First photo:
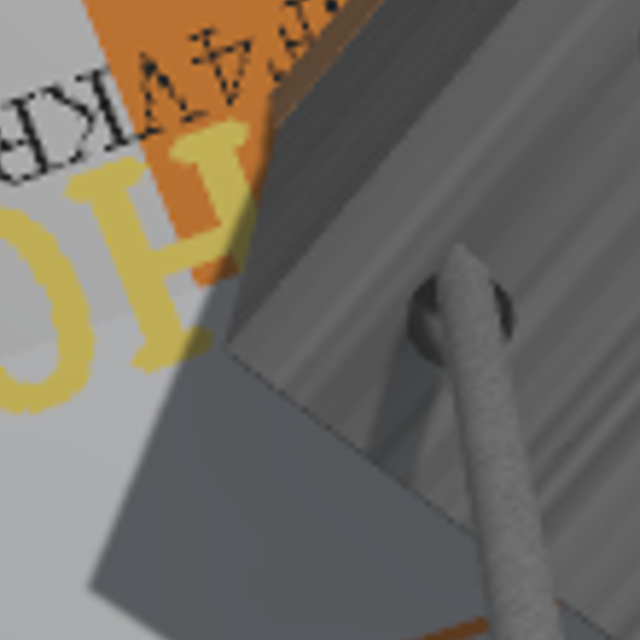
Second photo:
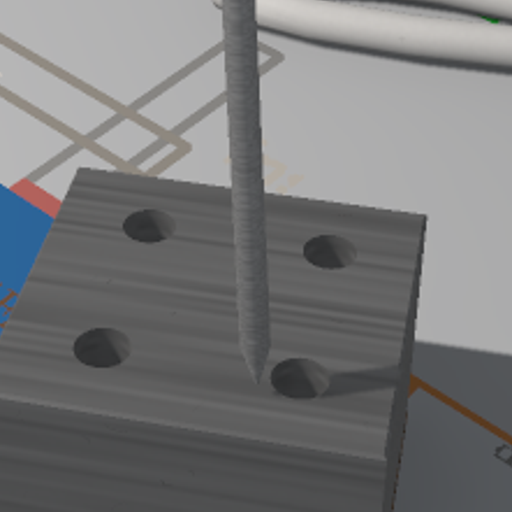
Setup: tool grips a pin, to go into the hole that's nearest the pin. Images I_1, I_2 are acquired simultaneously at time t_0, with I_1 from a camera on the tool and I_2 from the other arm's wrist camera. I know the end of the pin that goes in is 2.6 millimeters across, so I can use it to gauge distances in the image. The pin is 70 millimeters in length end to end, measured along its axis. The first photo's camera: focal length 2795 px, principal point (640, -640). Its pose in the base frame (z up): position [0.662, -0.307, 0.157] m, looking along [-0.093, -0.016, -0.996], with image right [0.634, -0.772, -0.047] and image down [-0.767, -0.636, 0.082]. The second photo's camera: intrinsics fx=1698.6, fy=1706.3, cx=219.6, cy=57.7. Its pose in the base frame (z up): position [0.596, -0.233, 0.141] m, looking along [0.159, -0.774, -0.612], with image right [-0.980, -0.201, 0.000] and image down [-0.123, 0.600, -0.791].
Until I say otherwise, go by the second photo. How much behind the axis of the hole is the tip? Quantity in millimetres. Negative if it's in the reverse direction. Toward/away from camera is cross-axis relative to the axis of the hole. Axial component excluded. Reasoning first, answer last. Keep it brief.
The second photo: tip at (257, 382), hole at (300, 378)
The first photo: tip at (457, 246), hole at (459, 319)
Let g be the gap along the axis, d the offset away from the second photo's camera, and s the offset to the right in the second photo
s ≈ -3.7 mm
In the second photo it looks -0.6 mm out along the axis: 0.73 g + 0.68 d + 0.01 s = -0.6
In the first photo it looks -0.4 mm across the axis (right is positive): 0.89 d - 0.45 s = -0.4
Solving: g = 1.4 mm, d = -2.3 mm
Answer: -2.3
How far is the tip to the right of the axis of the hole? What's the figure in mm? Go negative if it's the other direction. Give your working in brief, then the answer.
Tip at (257, 382), hole at (300, 378)
Gap along the axis ≈ 1.4 mm
Pushed straight in, it lands at (256, 394)
Its miss has a component of 42.6 px to the left
Scale that way ≈ 11.64 px/mm
Offset = 42.6 / 11.64 = 3.7 mm
Answer: -3.7
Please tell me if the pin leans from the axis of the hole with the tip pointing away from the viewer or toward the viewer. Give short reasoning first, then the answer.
If it were straight, the pin would be seen about 47° from end-on
It's seen about 52° from end-on
Its rear end leans 52 - 47 = 5° away from the viewer, so its tip points toward the viewer
Answer: toward
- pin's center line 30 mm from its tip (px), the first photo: (521, 606)
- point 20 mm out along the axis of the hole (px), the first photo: (441, 556)
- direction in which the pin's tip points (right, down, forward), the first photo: [-0.14, -0.12, 0.98]
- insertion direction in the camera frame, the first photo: [-0.03, -0.14, 0.99]
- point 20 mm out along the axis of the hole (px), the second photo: (311, 192)
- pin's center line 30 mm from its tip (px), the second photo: (241, 68)
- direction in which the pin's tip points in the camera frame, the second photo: [0.05, 0.89, 0.45]
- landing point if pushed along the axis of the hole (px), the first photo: (458, 233)
